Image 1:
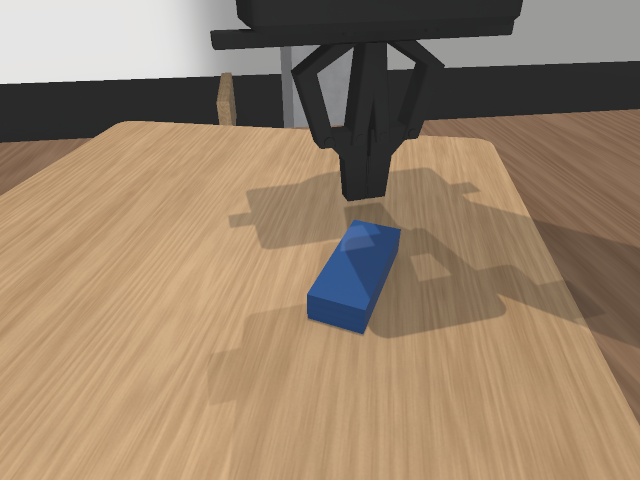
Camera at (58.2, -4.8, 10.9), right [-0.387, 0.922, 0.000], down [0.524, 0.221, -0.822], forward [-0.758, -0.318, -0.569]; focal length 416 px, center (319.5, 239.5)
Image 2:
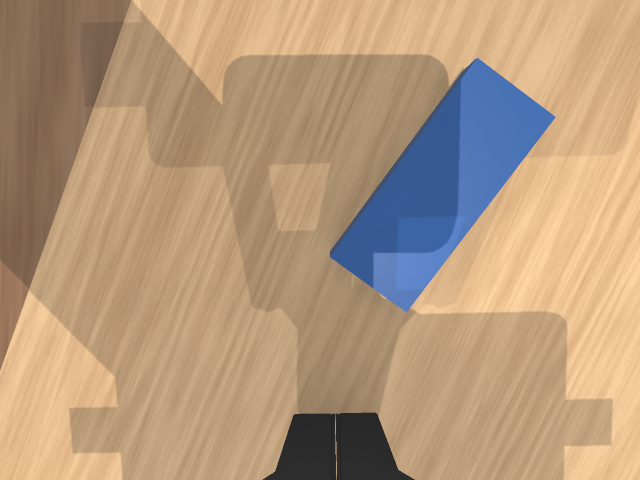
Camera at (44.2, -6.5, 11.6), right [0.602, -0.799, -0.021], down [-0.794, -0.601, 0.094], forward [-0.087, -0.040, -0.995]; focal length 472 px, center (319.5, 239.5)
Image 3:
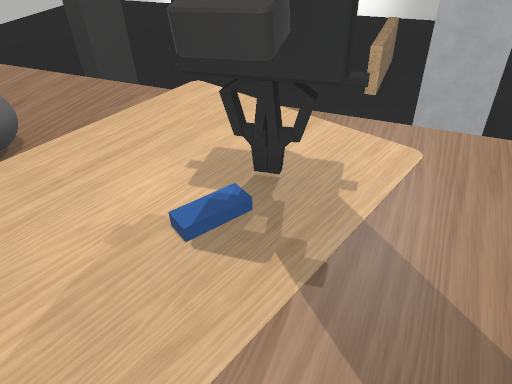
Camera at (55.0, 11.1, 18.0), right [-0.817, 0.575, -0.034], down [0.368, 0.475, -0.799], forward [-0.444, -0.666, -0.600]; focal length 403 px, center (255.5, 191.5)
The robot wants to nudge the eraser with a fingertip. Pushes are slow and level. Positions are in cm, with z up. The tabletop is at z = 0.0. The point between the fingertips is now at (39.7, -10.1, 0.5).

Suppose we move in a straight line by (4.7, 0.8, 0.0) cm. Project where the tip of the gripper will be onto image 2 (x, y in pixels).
(429, 258)

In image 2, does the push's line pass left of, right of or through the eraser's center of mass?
Right of it

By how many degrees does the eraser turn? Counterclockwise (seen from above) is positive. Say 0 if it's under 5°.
8
